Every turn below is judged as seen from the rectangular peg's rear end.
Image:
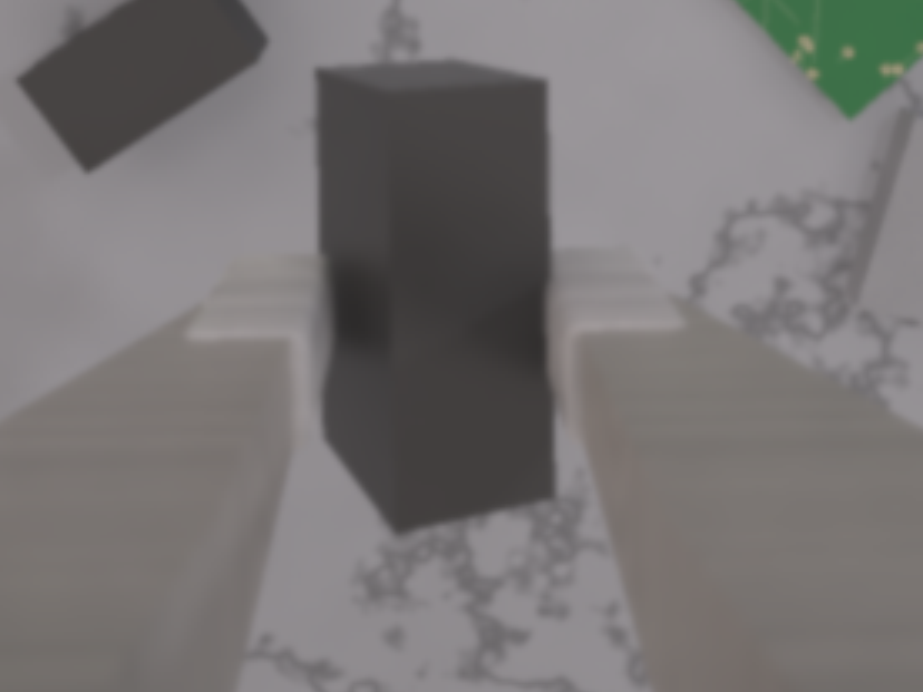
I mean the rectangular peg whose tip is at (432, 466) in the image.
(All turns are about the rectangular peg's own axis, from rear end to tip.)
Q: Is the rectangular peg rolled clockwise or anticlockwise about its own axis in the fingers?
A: Anticlockwise
